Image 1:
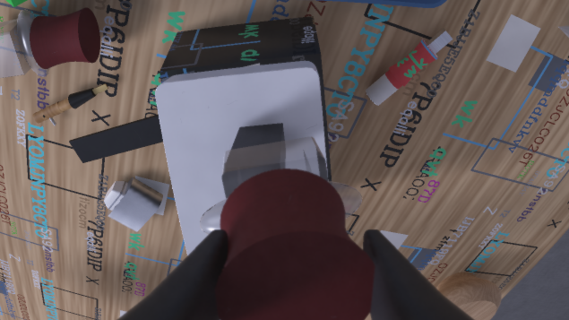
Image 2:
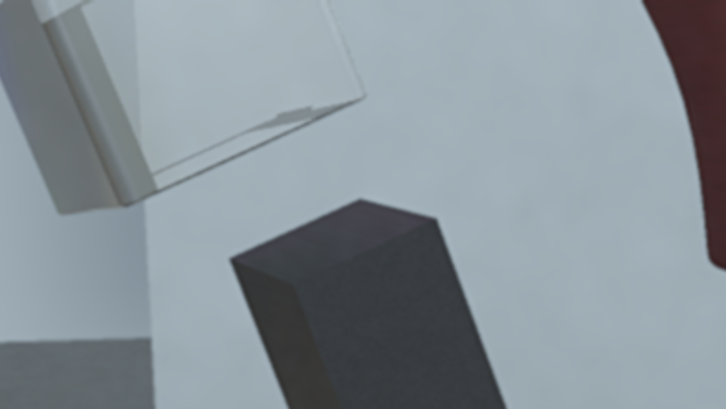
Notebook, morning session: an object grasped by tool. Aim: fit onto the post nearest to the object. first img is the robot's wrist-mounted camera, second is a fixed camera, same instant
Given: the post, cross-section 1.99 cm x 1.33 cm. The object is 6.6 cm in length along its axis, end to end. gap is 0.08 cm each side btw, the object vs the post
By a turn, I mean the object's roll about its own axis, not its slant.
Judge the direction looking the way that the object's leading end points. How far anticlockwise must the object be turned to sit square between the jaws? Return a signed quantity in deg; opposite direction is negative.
-8.0
